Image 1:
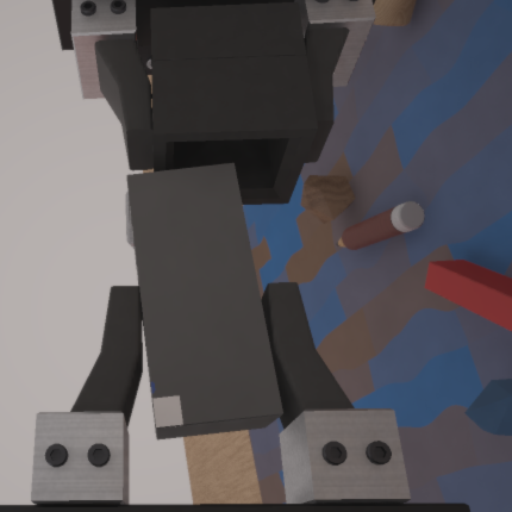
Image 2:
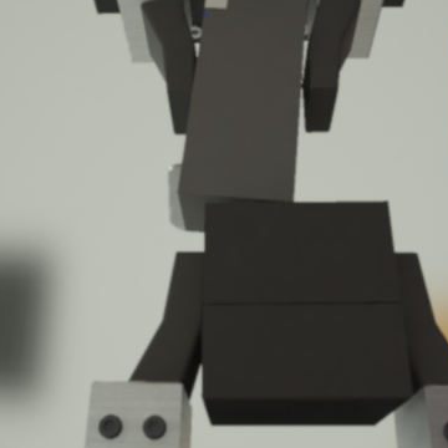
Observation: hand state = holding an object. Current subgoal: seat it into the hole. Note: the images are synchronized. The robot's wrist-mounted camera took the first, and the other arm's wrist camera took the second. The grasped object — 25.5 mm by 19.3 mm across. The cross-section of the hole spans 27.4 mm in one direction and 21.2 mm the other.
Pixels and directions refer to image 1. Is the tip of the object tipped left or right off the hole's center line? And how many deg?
5° left
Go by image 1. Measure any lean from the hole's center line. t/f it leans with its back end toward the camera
false
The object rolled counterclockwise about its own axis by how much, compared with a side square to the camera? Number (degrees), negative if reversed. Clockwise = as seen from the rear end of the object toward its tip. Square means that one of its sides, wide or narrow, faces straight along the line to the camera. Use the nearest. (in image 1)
-7
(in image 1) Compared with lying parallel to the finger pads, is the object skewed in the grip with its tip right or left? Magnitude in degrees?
6° left
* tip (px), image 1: x=178, y=190
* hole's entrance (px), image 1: x=227, y=172
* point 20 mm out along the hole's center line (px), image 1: x=232, y=241
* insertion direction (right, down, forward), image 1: [0.00, -0.93, 0.37]
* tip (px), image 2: x=235, y=218
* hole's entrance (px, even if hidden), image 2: x=290, y=236
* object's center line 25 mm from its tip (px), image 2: x=245, y=127
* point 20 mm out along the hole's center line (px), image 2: x=287, y=162
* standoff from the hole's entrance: 5 mm
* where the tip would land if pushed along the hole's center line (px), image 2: x=235, y=237
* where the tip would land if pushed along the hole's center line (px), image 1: x=178, y=173
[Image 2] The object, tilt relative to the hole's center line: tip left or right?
left
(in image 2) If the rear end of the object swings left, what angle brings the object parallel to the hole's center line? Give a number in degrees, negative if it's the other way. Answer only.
6
